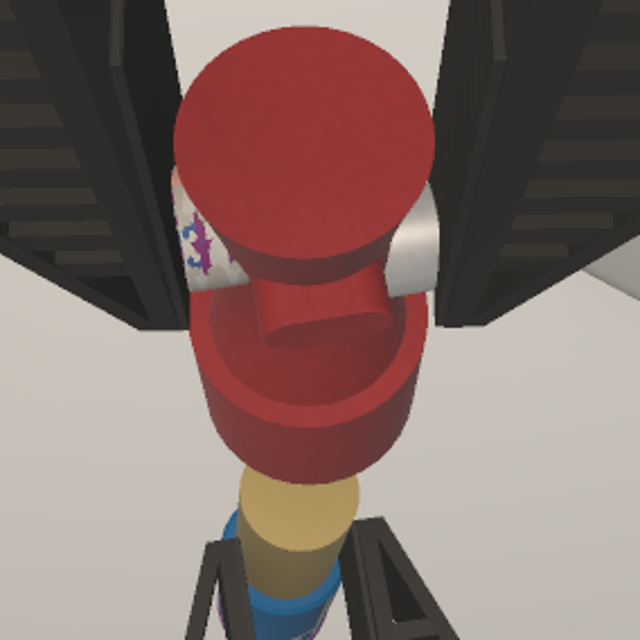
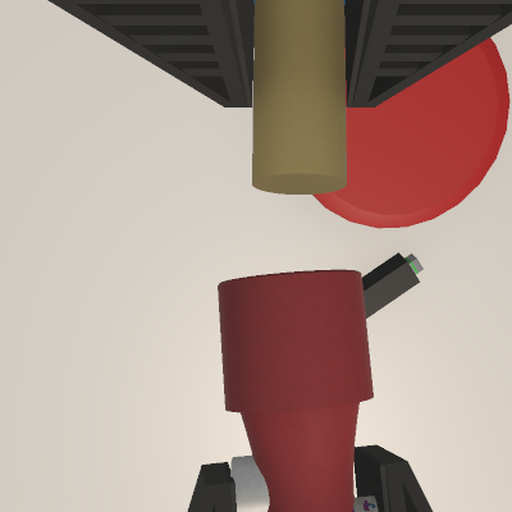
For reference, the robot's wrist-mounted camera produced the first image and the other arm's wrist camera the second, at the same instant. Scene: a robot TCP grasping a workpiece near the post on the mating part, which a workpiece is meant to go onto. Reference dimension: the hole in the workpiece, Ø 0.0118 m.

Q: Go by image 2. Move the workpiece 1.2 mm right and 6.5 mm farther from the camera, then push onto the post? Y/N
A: No. That move goes the wrong way. Tilt the workpiece's rear end 4.8° left, pivoting on its leading end. Shift the workpiece 1.2 mm right and 6.5 mm closer to the camera. Then push it straight on.
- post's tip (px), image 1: [299, 492]
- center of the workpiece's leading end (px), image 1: [309, 385]
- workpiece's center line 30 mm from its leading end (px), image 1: [305, 214]
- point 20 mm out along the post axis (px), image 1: [317, 421]
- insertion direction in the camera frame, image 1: [-0.08, 0.26, 0.96]
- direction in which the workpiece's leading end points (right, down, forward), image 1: [0.00, 0.26, 0.97]
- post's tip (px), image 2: [299, 184]
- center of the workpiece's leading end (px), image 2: [289, 278]
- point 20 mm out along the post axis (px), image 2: [299, 355]
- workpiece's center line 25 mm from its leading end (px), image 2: [306, 487]
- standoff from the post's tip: 10.6 mm
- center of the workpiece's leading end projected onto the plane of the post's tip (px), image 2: [289, 196]
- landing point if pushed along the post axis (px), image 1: [301, 425]
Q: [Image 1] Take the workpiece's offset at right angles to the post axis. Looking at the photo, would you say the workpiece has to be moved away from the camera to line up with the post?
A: No
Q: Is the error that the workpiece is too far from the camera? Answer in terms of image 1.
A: Yes
